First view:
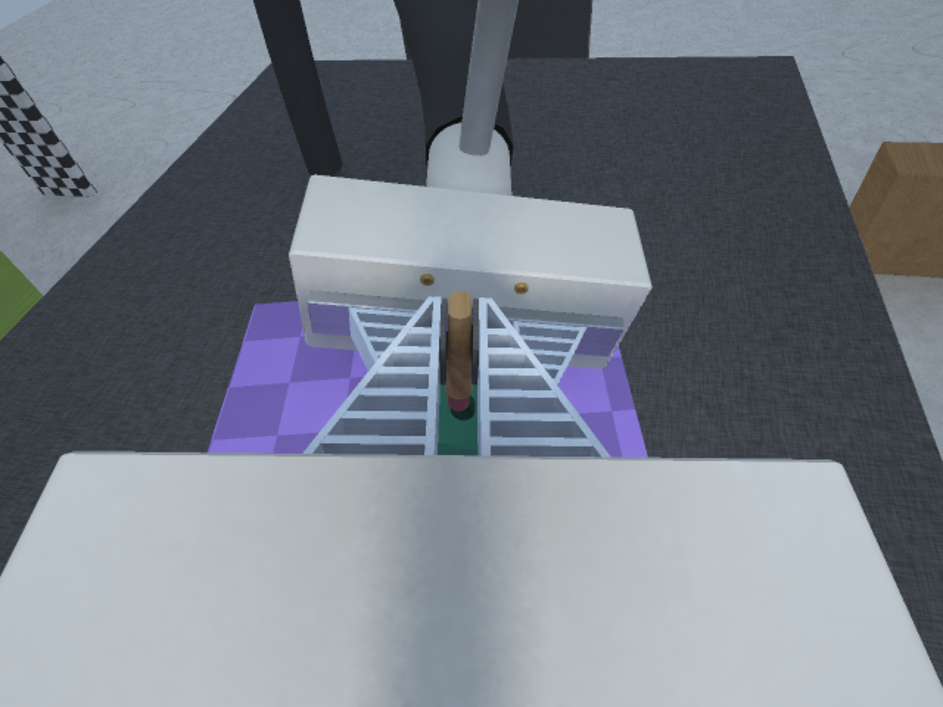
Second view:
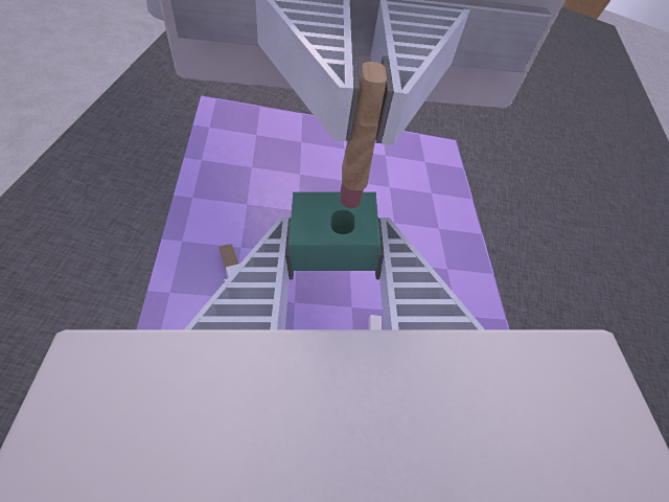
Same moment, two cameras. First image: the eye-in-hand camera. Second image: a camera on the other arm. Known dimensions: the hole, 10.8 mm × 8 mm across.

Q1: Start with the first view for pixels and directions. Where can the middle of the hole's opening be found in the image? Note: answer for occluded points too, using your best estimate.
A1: (462, 405)

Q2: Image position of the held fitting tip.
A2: (458, 398)

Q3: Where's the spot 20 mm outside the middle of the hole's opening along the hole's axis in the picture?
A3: (470, 369)

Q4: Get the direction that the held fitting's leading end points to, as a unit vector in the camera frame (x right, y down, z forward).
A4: [-0.03, 0.61, 0.79]

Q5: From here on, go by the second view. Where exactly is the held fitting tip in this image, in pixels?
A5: (350, 197)

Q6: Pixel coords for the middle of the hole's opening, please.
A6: (342, 221)

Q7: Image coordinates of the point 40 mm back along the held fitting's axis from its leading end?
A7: (372, 80)

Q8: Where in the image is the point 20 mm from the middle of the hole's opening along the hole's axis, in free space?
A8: (344, 177)

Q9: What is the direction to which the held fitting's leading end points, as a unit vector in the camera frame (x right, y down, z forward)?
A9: [-0.10, 0.59, 0.80]

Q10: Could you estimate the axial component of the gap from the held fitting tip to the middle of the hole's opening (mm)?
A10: 8.4 mm

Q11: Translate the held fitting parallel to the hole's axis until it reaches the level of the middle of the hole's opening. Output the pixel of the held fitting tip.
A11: (349, 215)

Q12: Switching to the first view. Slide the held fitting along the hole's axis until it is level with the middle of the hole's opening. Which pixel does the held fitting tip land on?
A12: (455, 413)

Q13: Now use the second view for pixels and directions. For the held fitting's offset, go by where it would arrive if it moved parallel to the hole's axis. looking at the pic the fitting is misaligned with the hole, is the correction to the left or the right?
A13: to the left

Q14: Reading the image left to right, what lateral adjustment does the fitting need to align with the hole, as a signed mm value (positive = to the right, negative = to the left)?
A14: -2.1 mm

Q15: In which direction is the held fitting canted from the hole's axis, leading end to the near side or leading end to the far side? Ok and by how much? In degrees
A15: near side, 1 degree

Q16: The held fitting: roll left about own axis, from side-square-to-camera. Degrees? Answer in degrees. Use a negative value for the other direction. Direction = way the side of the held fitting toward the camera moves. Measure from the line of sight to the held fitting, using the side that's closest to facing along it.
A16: -9

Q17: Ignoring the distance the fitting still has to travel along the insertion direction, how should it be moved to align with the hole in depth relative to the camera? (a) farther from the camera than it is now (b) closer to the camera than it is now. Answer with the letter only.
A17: b

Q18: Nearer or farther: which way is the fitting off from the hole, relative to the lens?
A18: Farther

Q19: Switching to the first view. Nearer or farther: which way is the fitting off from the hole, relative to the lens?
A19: Nearer

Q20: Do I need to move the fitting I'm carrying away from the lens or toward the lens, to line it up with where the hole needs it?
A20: I need to move it away from the lens.
